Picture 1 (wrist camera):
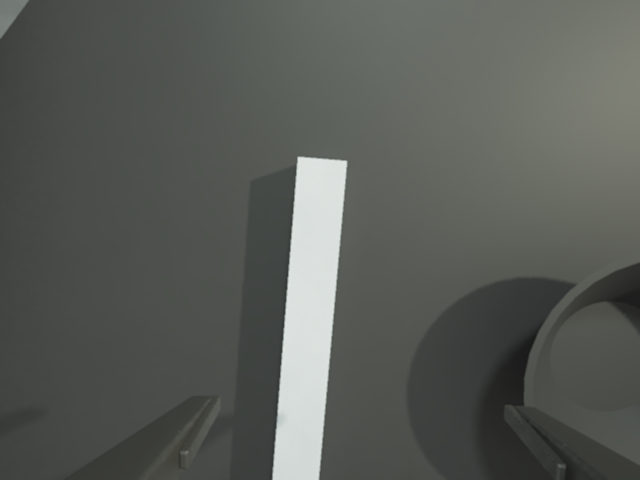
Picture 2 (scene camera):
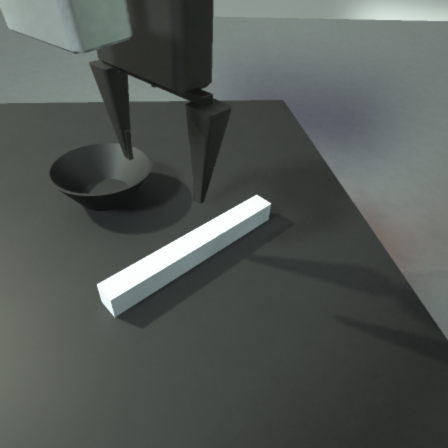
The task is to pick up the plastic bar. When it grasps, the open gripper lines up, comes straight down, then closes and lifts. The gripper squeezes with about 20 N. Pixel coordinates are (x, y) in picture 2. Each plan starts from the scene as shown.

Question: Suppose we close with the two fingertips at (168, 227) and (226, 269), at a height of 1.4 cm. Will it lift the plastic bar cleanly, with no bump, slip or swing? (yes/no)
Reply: yes

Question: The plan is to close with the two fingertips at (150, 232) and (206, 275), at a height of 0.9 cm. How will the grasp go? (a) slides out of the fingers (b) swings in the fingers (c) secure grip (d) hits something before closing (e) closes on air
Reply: c

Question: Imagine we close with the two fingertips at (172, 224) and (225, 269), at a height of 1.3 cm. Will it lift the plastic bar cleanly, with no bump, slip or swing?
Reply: Yes
